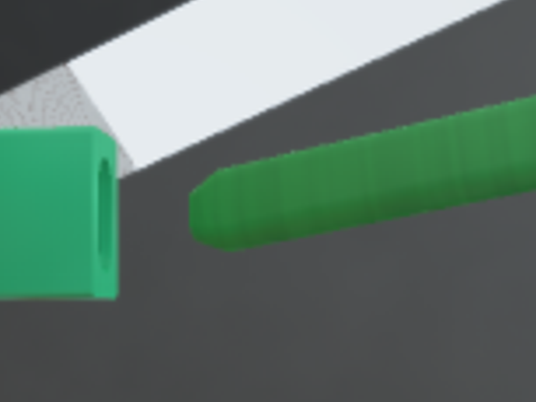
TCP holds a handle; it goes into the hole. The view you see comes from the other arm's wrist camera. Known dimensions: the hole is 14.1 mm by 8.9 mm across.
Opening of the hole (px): [105, 215]
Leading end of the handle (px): [194, 217]
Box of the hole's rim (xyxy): [97, 157, 112, 272]
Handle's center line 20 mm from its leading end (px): [347, 183]
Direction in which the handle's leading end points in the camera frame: [-0.88, 0.17, 0.45]
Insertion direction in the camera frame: [-0.98, 0.00, 0.21]
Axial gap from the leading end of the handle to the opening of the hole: 10 mm
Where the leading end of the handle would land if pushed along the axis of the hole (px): [118, 218]
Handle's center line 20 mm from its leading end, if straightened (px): [356, 214]
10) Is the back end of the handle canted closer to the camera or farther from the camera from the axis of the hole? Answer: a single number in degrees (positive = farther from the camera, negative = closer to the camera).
-14
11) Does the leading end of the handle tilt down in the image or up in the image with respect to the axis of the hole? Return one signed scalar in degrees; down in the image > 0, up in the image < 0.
11
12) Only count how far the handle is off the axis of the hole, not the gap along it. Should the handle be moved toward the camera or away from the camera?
toward the camera
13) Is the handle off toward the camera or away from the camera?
away from the camera
